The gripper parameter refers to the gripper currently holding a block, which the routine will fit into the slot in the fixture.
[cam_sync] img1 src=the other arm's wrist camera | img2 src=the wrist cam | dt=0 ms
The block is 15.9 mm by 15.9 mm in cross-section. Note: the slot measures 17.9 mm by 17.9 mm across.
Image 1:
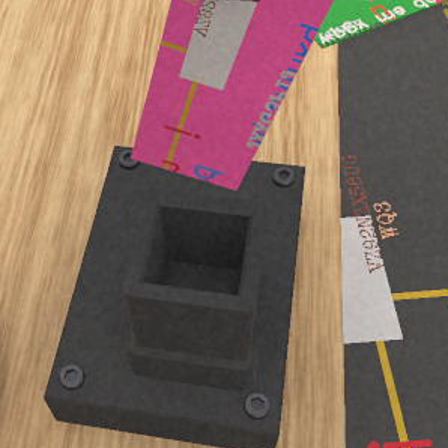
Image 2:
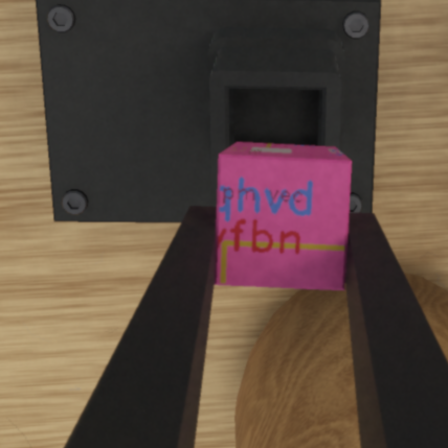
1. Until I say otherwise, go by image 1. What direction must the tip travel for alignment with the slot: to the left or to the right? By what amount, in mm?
0.4 mm right
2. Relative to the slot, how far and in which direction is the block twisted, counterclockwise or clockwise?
It's twisted 2° clockwise.
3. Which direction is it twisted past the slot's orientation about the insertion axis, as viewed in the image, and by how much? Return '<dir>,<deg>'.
clockwise,2
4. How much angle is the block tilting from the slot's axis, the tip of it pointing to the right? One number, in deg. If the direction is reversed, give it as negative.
-14
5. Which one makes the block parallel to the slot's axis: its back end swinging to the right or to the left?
left
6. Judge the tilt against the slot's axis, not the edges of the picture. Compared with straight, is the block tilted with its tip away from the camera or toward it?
It's tilted with its tip away from the camera.
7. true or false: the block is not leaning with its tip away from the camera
false
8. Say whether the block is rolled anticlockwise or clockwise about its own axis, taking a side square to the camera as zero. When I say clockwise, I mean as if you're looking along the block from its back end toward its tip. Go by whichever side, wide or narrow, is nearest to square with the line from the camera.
anticlockwise
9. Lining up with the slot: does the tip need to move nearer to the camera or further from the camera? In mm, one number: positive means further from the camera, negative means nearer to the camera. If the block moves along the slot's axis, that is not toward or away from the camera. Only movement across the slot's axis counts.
1.7
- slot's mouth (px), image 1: (197, 246)
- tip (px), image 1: (193, 134)
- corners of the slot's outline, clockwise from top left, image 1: (160, 203), (249, 214), (238, 293), (143, 280)
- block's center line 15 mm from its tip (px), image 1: (220, 62)
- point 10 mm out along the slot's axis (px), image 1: (197, 217)
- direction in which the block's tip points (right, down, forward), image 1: [-0.20, 0.47, 0.86]
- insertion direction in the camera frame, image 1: [0.04, 0.51, 0.86]
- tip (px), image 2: (284, 193)
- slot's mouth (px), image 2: (275, 135)
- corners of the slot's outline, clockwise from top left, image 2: (228, 89), (322, 90), (320, 180), (229, 178)
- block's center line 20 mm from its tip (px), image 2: (283, 204)
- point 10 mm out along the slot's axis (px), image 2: (274, 150)
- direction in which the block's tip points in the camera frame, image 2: [-0.06, -0.14, 0.99]
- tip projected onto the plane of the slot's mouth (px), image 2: (284, 136)
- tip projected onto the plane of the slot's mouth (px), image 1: (195, 254)
